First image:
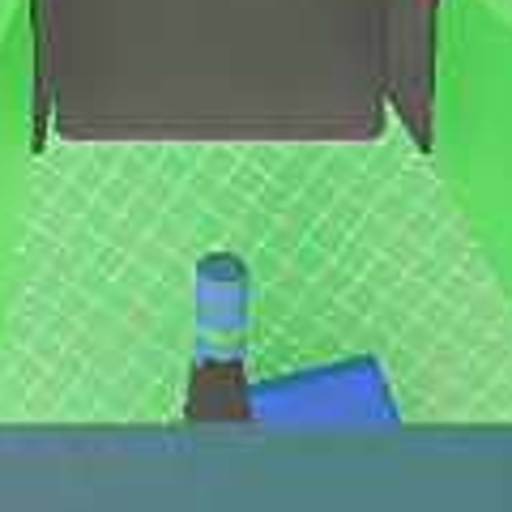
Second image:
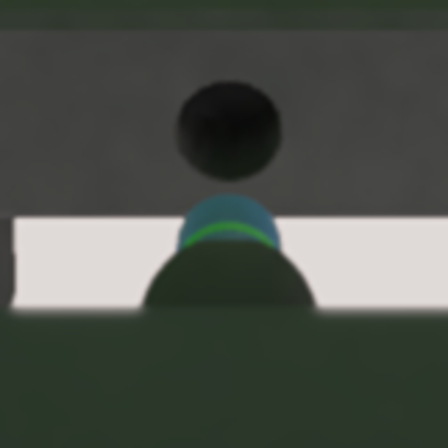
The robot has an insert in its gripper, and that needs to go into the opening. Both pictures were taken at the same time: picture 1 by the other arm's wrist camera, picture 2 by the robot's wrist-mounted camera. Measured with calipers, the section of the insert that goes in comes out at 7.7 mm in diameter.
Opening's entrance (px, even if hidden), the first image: [223, 123]
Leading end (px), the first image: [222, 266]
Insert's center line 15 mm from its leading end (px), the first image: [220, 355]
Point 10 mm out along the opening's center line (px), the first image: [223, 192]
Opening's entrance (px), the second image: [228, 131]
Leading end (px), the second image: [228, 245]
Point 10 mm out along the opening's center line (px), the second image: [228, 182]
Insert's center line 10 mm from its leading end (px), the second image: [228, 286]
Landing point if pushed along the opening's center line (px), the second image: [228, 129]
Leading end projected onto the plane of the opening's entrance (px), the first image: [223, 123]
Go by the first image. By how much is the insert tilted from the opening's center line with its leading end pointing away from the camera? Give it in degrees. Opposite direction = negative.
-11
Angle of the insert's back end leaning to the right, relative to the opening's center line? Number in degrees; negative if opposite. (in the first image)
-1
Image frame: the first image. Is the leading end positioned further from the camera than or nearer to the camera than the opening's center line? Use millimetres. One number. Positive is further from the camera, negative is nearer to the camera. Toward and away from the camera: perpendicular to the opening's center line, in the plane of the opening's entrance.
0.1
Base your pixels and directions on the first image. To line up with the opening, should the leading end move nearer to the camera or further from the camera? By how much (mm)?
0.1 mm nearer
